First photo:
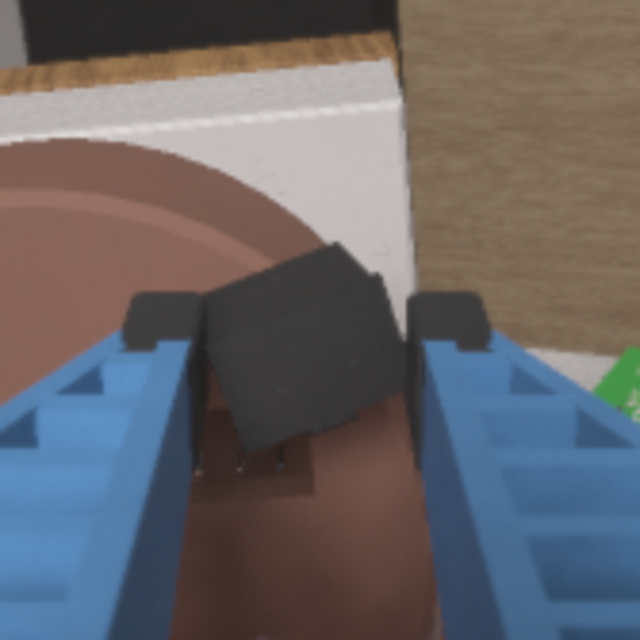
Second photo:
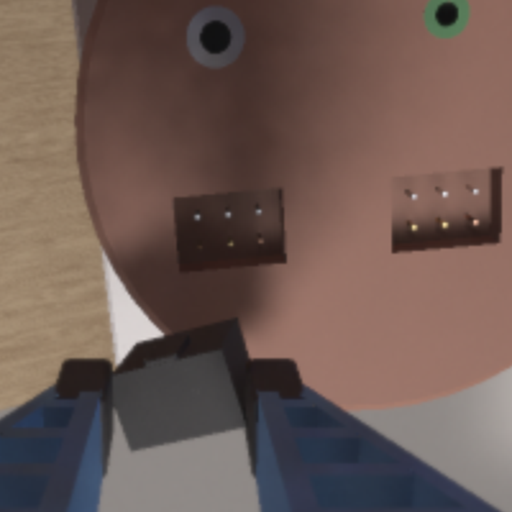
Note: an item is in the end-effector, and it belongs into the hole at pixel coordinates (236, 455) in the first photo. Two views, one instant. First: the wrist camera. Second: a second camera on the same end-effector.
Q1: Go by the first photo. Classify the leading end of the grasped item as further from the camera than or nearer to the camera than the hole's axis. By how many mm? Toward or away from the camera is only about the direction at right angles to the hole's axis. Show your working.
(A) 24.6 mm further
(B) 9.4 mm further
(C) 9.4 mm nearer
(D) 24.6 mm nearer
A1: Leading end at (279,319), hole at (236,455)
Gap along the axis ≈ 10.1 mm
Pushed straight in, it lands at (280,295)
Its miss has a component of 162.9 px nearer to the camera
Scale that way ≈ 6.63 px/mm
Offset = 162.9 / 6.63 = 24.6 mm
So: D

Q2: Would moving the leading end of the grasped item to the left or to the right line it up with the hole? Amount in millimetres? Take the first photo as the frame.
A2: 4.2 mm left

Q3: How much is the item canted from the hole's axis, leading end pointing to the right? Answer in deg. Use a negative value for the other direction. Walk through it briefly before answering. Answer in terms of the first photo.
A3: Leading end at (279,319)
10 mm back along its center line: (295,342)
If it were straight, that would be at (277,345)
The difference has a component of 17.7 px to the right
At about 8.0 px/mm, that's 17.7 / 8.0 = 2.2 mm
Its back end leans asin(2.2 / 10) = 13° that way, so its leading end points to the left
So: -13

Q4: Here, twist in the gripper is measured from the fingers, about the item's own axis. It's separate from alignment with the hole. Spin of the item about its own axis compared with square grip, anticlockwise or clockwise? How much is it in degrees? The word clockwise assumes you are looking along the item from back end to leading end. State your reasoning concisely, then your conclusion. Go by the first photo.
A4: Across its leading end, its midline runs from (204,348) to (352,290)
Square in the fingers, that would run from (199,324) to (356,314)
So it's rolled about 18° anticlockwise
So: 18° anticlockwise

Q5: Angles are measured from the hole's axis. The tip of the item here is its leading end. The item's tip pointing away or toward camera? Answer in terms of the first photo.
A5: away

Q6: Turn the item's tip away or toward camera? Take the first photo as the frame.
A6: toward

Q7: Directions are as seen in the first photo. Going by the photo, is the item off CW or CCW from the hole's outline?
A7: It's off 13° CCW.

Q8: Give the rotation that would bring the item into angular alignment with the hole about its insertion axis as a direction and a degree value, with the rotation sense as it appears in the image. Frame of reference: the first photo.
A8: clockwise 13 deg
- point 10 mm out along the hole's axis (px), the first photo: (233,485)
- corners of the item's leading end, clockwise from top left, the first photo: (185,299), (336,240), (368,338), (222,397)
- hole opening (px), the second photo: (230,230)
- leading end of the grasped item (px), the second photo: (197,363)
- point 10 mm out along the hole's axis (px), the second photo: (232,241)
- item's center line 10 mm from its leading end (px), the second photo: (186,382)
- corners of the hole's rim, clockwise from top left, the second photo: (172,197), (282,187), (286,263), (179,272)
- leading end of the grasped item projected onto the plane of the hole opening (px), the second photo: (196,348)
